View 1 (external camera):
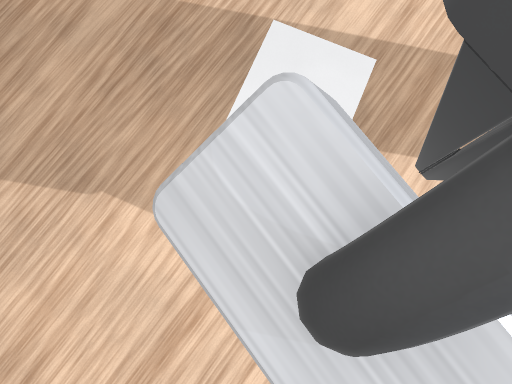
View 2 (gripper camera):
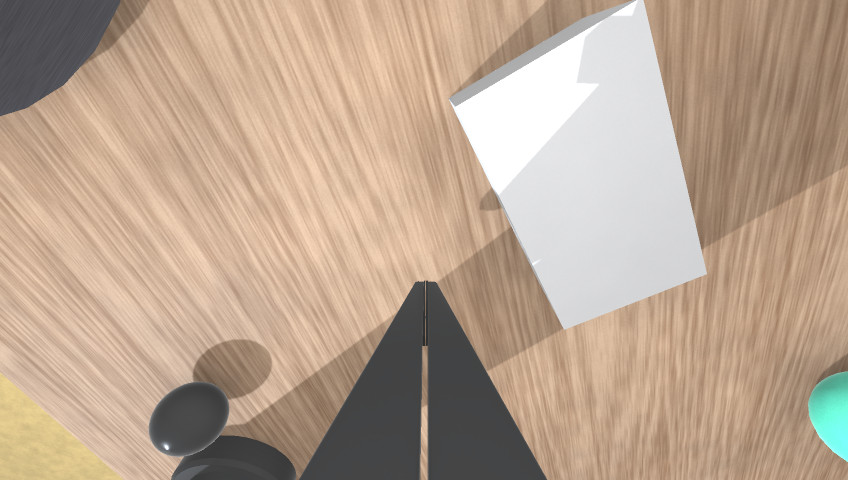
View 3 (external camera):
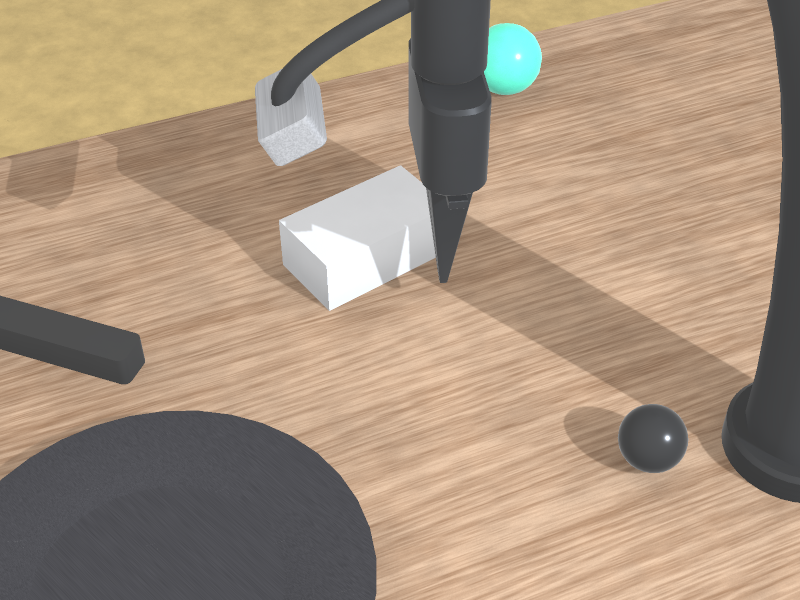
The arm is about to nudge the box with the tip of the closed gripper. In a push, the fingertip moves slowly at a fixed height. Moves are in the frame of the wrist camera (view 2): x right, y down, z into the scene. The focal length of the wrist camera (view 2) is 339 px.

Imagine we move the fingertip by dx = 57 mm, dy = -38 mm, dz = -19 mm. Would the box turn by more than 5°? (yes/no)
no
